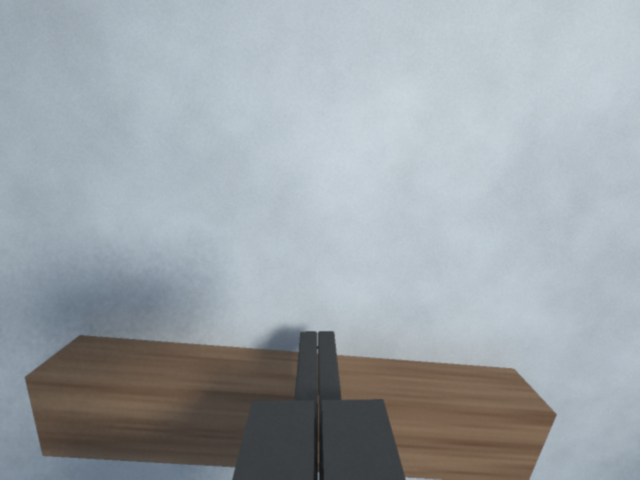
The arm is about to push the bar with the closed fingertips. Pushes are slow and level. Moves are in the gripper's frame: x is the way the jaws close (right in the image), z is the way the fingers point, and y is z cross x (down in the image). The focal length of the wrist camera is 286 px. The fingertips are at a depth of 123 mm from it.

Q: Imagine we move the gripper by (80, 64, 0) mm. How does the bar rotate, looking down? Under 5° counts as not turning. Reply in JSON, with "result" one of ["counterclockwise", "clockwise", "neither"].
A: {"result": "clockwise"}
